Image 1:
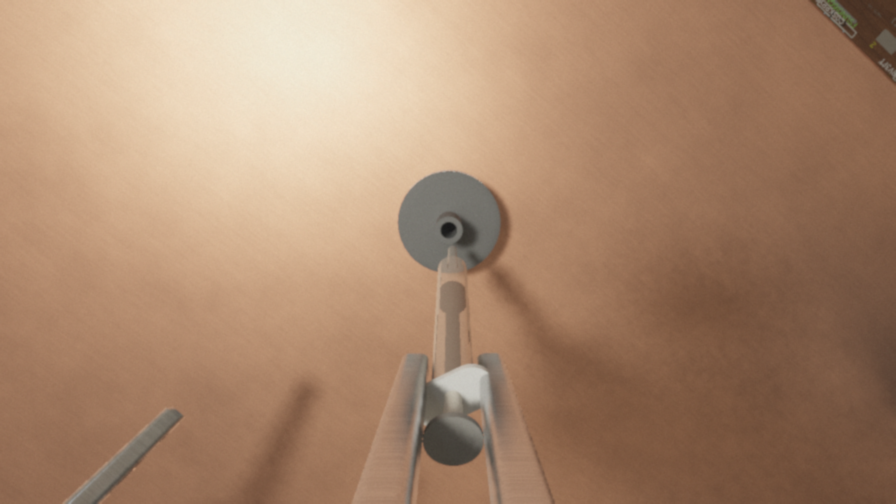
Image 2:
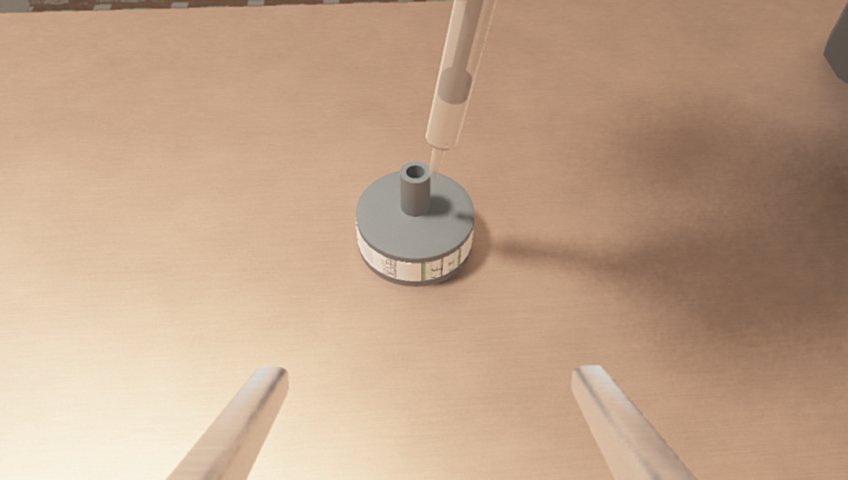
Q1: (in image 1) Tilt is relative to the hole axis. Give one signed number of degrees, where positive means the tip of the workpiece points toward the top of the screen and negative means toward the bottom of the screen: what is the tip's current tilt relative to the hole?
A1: 10
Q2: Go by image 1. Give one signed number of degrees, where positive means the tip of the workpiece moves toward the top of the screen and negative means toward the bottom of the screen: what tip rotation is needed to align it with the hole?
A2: -10
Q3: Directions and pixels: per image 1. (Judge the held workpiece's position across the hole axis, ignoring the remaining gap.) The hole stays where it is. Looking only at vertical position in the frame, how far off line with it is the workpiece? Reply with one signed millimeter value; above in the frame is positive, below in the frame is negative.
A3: -7.6 mm
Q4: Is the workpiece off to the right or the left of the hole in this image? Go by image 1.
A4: The right
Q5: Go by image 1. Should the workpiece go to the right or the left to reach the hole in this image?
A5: The left
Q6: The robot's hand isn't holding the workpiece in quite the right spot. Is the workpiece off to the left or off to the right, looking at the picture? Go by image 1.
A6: It's off to the right.
